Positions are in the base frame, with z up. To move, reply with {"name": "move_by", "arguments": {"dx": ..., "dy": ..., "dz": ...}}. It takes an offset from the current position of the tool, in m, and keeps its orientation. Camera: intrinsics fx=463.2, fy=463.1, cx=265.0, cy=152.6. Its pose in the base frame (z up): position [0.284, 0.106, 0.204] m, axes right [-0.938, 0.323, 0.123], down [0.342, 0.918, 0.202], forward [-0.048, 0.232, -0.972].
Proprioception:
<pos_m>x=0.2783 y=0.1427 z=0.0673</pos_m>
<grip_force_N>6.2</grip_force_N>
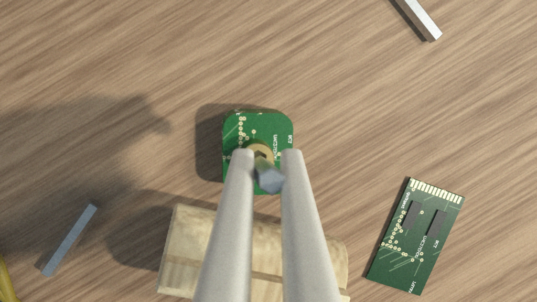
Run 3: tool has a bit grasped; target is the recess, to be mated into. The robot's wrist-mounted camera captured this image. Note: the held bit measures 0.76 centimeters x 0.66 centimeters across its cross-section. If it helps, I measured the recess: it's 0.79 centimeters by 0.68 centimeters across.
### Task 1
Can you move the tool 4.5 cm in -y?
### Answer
{"name": "move_by", "arguments": {"dx": 0.0000, "dy": -0.0450, "dz": 0.0000}}
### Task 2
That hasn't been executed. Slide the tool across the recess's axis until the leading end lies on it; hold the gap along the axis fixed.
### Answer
{"name": "move_by", "arguments": {"dx": -0.0008, "dy": 0.0031, "dz": 0.0000}}
